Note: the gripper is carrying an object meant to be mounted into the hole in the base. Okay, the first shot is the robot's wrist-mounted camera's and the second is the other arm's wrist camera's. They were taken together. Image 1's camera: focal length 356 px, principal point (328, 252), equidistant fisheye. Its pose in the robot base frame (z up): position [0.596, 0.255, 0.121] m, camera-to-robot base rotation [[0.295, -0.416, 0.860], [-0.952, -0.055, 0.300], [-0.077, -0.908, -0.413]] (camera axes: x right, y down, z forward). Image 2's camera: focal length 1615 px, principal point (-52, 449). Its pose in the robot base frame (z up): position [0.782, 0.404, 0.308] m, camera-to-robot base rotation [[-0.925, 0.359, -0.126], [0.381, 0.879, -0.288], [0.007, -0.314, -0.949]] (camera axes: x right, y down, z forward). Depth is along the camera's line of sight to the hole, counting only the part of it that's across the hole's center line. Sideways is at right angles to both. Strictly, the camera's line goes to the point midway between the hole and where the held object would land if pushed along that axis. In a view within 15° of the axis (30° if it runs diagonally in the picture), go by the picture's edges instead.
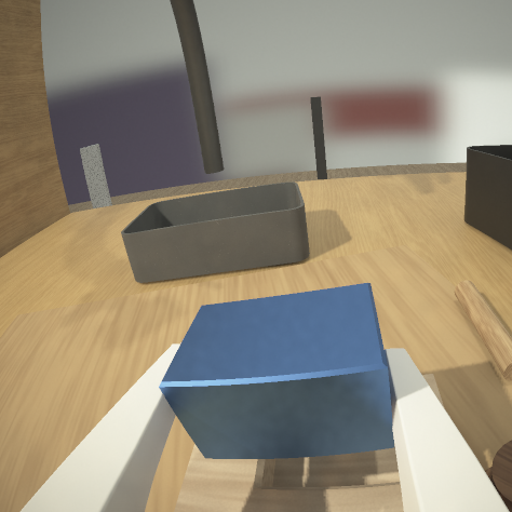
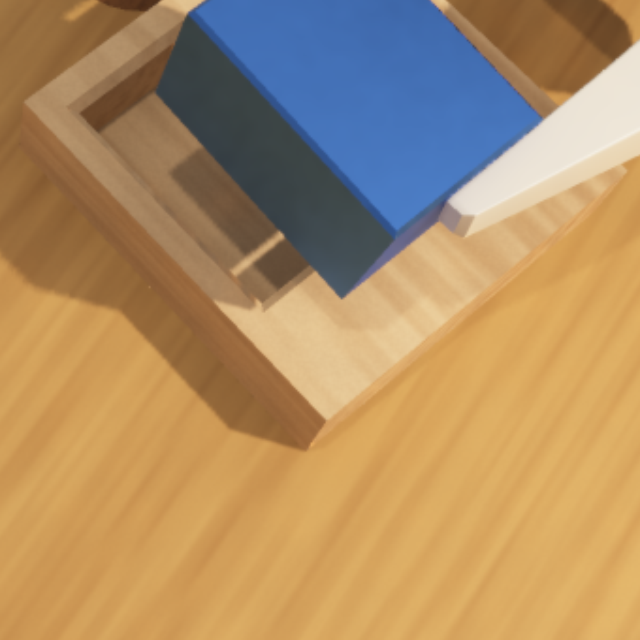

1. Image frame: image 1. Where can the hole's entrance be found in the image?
(346, 435)
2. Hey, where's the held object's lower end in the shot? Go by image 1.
(299, 411)
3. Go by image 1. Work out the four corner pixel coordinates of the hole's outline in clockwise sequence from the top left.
(273, 398), (416, 389), (437, 473), (259, 483)
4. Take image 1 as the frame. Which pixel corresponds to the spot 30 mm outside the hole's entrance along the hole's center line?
(341, 374)
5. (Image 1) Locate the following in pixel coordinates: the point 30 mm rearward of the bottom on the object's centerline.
(274, 334)
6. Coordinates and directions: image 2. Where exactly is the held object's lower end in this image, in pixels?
(314, 143)
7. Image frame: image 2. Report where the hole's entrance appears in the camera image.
(239, 148)
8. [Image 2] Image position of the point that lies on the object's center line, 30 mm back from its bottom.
(364, 67)
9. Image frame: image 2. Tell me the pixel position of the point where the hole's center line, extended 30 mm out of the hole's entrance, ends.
(268, 68)
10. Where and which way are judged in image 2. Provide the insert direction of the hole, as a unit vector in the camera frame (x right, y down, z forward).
[-0.01, 0.31, 0.95]
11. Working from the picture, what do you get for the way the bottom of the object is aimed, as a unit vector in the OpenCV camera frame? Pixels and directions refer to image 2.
[-0.06, 0.25, 0.97]
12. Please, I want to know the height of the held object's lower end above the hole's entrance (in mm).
18 mm
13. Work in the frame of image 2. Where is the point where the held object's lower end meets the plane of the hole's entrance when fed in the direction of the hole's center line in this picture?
(295, 187)
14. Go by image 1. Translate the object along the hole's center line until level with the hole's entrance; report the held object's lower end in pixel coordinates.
(306, 443)
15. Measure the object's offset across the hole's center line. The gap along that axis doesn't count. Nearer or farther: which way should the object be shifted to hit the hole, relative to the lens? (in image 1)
Farther
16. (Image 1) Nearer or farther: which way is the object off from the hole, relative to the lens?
Nearer
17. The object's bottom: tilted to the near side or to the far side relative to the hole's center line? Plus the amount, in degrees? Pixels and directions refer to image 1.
near side, 1°
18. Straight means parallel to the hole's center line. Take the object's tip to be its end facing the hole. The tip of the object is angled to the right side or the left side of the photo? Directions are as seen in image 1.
It is angled to the right side.
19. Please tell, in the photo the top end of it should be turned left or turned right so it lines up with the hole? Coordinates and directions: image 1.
right
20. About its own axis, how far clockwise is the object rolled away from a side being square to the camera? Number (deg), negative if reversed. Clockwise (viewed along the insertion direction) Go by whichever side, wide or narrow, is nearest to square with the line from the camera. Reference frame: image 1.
+18
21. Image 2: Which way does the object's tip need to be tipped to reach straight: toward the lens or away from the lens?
Toward the lens, by 3°.
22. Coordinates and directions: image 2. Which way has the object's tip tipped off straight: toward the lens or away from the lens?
Away from the lens, by 3°.
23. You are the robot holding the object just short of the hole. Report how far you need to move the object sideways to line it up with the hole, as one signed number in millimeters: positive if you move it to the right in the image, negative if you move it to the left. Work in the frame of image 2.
-13 mm
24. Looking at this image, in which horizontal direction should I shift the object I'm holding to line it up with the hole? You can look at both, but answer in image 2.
To the left.
